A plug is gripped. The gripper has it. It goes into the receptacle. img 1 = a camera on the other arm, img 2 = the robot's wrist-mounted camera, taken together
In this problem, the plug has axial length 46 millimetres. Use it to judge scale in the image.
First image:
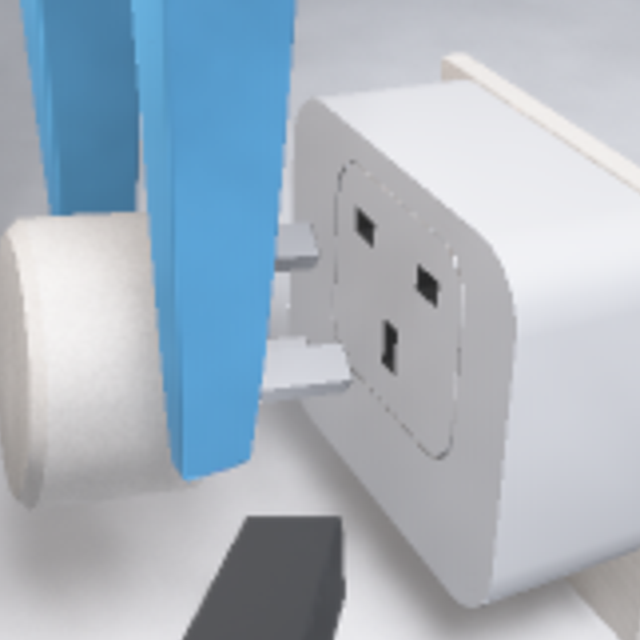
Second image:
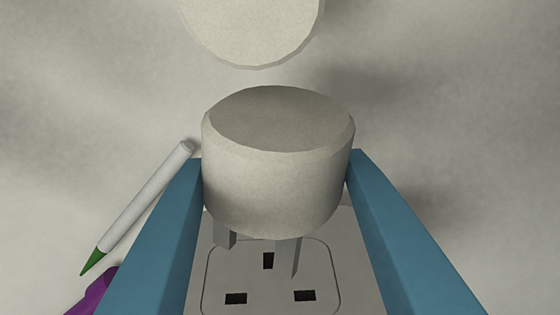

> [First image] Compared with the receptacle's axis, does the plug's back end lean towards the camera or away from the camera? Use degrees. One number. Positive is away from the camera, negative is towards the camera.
3
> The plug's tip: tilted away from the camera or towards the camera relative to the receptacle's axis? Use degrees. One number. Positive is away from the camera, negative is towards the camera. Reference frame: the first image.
-3
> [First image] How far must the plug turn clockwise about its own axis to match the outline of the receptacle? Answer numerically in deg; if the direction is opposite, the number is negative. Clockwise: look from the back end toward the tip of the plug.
-31
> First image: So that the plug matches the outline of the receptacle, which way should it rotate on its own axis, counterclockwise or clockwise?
Counterclockwise
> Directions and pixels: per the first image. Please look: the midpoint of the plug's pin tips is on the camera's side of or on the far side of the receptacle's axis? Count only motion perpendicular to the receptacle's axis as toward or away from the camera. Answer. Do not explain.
Far side
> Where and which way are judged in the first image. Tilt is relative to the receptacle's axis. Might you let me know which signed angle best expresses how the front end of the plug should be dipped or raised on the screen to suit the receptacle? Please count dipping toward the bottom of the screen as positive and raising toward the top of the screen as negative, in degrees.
-6°
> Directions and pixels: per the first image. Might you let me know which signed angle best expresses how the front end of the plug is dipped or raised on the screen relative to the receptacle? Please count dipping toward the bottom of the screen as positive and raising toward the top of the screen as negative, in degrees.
+6°
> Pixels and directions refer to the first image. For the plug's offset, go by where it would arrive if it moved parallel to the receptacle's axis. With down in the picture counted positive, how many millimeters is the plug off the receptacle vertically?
1.9 mm
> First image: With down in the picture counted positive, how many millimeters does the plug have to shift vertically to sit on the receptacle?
-1.9 mm
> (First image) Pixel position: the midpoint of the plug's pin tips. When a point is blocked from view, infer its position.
(315, 335)
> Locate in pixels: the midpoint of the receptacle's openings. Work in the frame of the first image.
(391, 307)
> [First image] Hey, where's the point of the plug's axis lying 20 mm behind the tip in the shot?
(190, 348)
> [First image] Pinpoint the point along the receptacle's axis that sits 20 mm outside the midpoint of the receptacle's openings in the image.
(277, 331)
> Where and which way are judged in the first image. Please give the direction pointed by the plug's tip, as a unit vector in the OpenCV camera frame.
[0.88, -0.04, 0.47]
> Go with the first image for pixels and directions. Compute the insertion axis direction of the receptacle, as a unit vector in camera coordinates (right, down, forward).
[0.84, -0.14, 0.52]
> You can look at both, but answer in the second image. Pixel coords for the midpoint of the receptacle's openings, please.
(270, 275)
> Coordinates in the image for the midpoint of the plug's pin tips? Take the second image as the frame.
(268, 240)
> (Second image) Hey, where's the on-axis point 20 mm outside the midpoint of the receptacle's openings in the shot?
(268, 228)
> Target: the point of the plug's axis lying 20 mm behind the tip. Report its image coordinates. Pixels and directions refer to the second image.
(273, 191)
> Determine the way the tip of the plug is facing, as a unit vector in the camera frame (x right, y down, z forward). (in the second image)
[-0.09, 0.84, 0.53]
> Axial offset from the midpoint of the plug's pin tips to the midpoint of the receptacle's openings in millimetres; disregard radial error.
13.5 mm
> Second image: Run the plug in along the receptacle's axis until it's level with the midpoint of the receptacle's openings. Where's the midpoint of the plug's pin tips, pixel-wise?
(270, 270)
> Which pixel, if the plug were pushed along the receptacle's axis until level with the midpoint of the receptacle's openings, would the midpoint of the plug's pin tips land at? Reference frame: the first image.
(391, 319)
